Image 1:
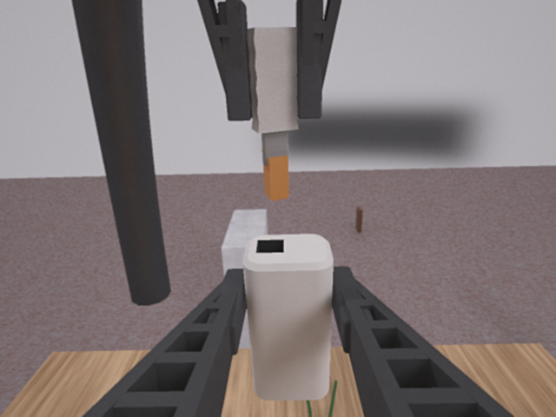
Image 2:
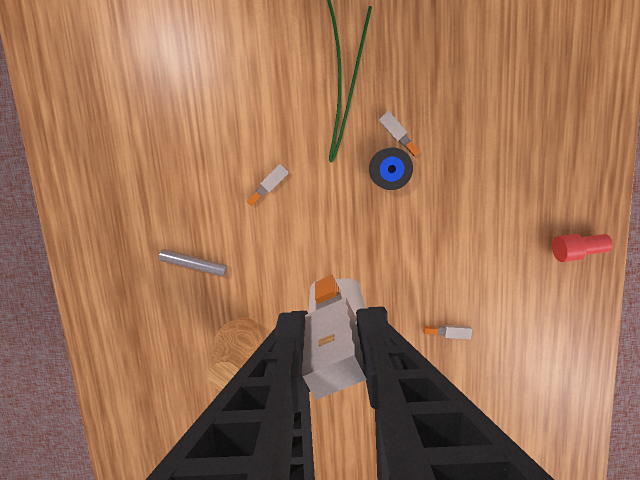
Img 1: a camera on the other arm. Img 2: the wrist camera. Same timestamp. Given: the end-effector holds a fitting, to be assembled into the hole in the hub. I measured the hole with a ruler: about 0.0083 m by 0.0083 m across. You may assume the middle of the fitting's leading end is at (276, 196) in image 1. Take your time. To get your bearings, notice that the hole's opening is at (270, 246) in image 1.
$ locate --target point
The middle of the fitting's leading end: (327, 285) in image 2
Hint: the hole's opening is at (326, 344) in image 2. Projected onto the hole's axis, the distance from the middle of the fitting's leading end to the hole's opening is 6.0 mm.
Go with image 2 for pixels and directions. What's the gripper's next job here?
Tilt the fitting's back end 2° toward the viewer, pivoting on its tip. Turn it 22° clockwise, as seen from its back end. Move the fitting 1.2 mm to the left and 28.3 mm away from the viewer. Then guide it straight in.
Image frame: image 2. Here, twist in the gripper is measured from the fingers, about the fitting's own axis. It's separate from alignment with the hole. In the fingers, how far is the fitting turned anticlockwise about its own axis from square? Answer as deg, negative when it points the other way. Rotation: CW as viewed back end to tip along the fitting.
22
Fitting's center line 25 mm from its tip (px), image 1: (274, 132)
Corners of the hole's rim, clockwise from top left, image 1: (258, 240), (283, 239), (283, 252), (256, 252)
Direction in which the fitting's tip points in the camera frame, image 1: [0.02, 0.90, 0.43]
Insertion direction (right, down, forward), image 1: [0.03, 0.92, 0.39]
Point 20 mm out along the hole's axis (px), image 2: (327, 371)
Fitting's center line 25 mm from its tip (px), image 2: (329, 315)
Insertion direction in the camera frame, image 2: [0.00, -0.24, 0.97]
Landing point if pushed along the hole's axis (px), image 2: (327, 280)
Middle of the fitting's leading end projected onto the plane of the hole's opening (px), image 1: (277, 210)
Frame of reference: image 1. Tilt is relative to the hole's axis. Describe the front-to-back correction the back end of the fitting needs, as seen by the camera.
Leaning away from the camera
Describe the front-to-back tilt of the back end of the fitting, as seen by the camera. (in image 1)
Leaning toward the camera
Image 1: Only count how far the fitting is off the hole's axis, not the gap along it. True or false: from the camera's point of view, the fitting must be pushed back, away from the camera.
False
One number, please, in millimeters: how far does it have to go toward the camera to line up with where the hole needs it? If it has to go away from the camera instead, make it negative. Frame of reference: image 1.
+28.2 mm
